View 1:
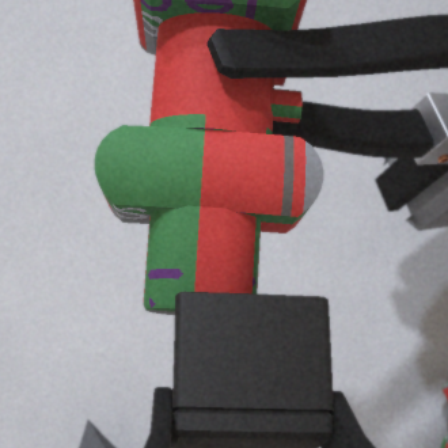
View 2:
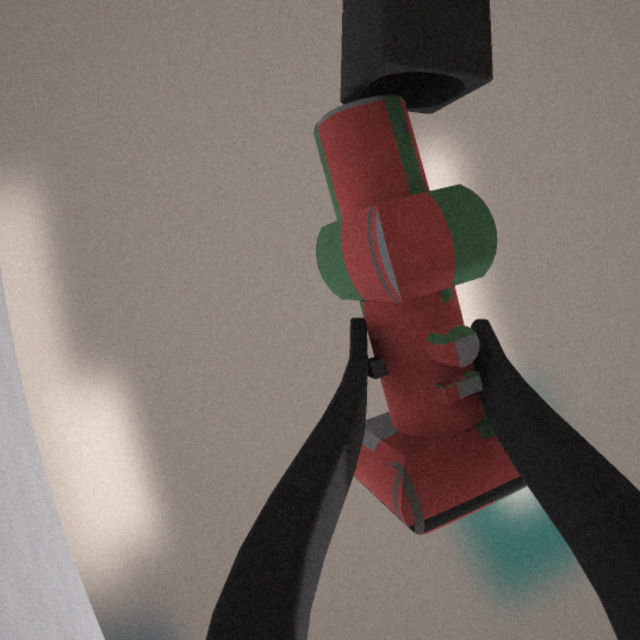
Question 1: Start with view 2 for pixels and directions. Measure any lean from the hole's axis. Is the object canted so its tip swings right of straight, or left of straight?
Left
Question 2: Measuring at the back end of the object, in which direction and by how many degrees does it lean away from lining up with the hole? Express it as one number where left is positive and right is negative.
-16°
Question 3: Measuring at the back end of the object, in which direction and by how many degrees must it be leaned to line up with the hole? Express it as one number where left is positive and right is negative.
+16°
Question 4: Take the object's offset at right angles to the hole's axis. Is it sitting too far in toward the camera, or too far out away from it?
Too far out away from it
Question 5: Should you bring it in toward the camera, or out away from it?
In toward the camera
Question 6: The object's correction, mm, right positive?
10.6 mm
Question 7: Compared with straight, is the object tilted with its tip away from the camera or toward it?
It's tilted with its tip toward the camera.
